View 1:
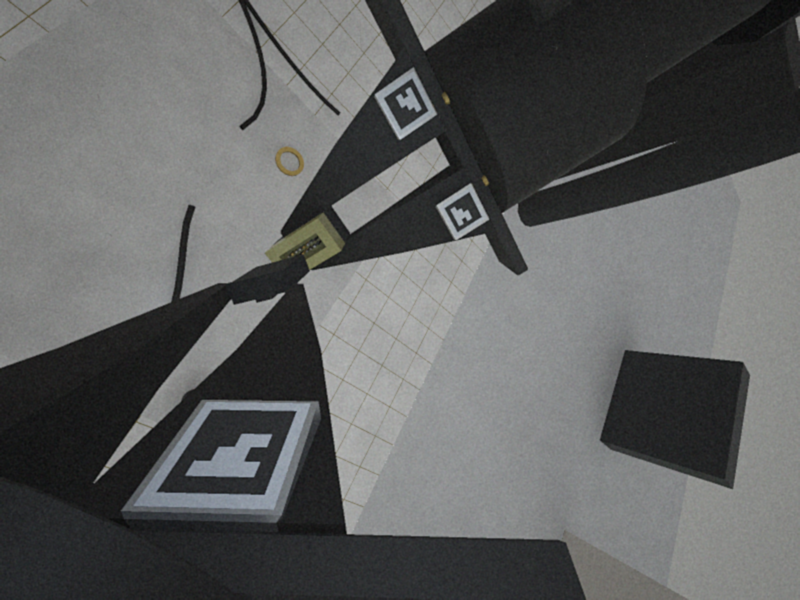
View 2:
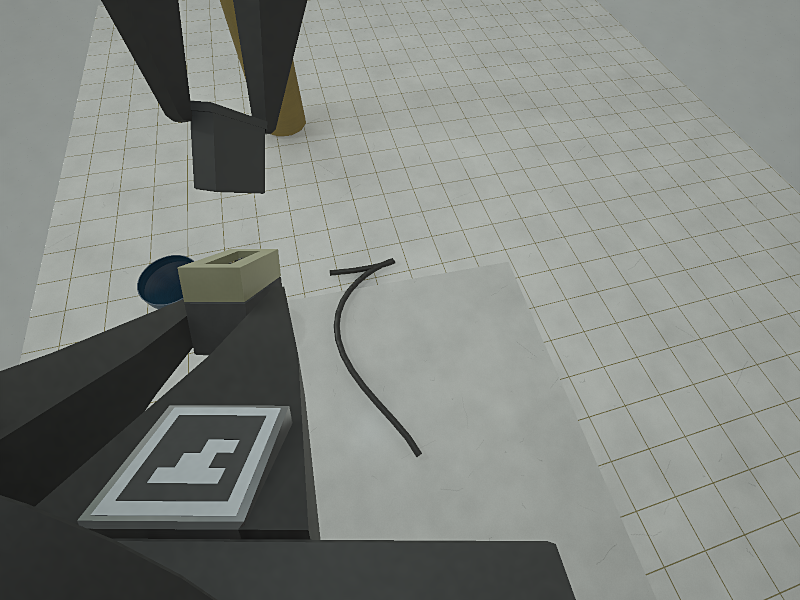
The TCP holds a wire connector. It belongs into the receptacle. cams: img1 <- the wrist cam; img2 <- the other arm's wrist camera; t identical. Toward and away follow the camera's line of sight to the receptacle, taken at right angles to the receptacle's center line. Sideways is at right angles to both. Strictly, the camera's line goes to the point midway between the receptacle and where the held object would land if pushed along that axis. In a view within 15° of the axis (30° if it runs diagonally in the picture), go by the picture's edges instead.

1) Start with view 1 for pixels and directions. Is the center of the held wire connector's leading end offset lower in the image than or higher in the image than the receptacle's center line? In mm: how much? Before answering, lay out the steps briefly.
Leading end at (283, 268), receptacle at (302, 251)
Gap along the axis ≈ 17.6 mm
Pushed straight in, it lands at (297, 251)
Its miss has a component of 0.4 px toward the top of the picture
Scale that way ≈ 2.36 px/mm
Offset = 0.4 / 2.36 = 0.2 mm
Final answer: higher, 0.2 mm
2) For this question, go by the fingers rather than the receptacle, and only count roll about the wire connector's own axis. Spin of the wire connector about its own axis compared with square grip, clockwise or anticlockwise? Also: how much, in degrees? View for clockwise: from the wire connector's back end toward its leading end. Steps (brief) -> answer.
Across its leading end, its midline runs from (279, 260) to (286, 276)
Square in the fingers, that would run from (282, 259) to (284, 277)
So it's rolled about 15° anticlockwise
Final answer: anticlockwise, 15 degrees
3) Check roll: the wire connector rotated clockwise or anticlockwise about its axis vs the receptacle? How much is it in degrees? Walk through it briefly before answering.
Across its leading end, its midline runs from (279, 260) to (286, 276)
Matched to the receptacle, that would run from (277, 261) to (288, 276)
So it's rolled about 15° clockwise
Final answer: clockwise, 15 degrees
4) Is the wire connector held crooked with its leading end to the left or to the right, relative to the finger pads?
right
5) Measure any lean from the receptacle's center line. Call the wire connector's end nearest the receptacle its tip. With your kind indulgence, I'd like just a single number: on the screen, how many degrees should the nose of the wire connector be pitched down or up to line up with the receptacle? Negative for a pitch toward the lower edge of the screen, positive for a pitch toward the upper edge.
+5°
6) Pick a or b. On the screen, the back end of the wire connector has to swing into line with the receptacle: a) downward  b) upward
a
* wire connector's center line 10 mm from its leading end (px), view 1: (271, 277)
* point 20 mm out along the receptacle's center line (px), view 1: (286, 271)
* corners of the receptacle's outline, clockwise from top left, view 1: (278, 256), (316, 232), (326, 247), (289, 269)
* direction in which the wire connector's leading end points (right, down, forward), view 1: [0.09, -0.39, 0.92]
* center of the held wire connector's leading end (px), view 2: (232, 191)
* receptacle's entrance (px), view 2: (234, 256)
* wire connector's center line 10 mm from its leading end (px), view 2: (231, 152)
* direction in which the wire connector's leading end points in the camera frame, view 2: [-0.12, 0.95, 0.30]
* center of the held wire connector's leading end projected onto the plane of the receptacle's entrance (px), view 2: (241, 255)
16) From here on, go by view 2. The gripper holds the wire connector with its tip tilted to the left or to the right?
The tip is tilted to the left.
